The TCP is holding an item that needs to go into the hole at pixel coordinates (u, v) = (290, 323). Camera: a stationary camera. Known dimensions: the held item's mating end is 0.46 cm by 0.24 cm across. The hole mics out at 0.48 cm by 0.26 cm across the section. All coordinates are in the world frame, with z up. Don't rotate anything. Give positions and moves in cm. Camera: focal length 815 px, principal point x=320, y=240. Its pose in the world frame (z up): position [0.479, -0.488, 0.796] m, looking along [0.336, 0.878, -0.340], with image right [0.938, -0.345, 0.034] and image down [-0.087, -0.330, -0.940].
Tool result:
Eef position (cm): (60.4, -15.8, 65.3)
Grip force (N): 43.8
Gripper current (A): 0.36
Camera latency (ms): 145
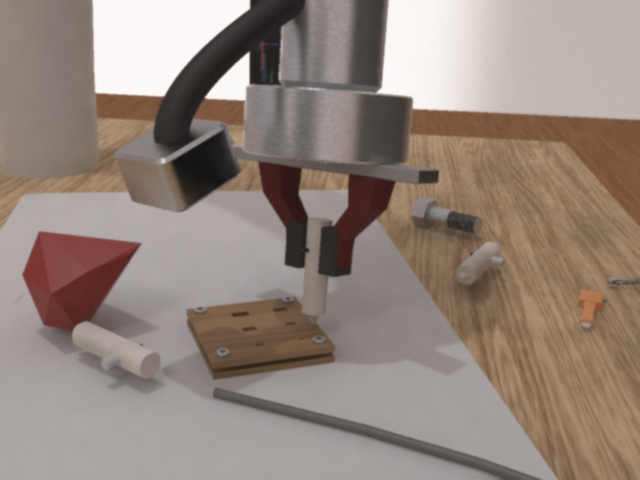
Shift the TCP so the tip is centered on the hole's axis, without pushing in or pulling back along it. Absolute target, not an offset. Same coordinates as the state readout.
(59.4, -15.5, 65.3)
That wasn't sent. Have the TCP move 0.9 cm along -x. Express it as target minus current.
(-0.9, 0.0, 0.0)
